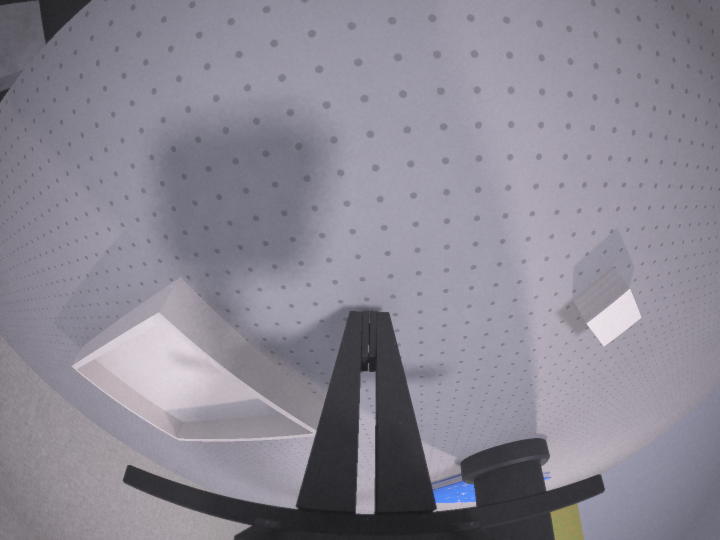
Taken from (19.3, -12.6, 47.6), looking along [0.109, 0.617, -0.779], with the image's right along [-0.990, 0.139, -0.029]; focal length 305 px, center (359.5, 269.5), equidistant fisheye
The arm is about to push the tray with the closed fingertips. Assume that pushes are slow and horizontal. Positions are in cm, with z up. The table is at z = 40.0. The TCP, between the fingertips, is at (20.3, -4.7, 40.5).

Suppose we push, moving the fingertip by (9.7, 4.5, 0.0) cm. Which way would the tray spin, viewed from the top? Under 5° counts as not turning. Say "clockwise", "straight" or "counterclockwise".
straight

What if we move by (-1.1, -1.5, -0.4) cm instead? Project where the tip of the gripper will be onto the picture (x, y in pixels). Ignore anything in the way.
(398, 276)

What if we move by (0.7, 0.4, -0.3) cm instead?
(351, 322)

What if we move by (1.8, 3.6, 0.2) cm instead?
(337, 379)

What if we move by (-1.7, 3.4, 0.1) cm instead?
(417, 370)
